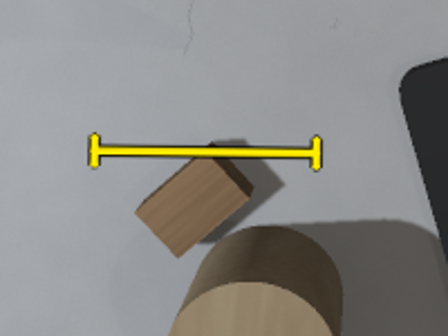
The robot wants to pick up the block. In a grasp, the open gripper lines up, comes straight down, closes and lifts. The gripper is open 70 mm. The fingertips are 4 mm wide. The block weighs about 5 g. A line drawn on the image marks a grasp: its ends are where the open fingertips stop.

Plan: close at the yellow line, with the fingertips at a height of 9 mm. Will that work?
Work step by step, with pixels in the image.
Open fingertips: (94, 150) and (316, 153)
Way in: clear.
The fingers overlap it by 5 mm from their tips.
They only catch its edge, so the first finger pushes it aside.
Answer: No.
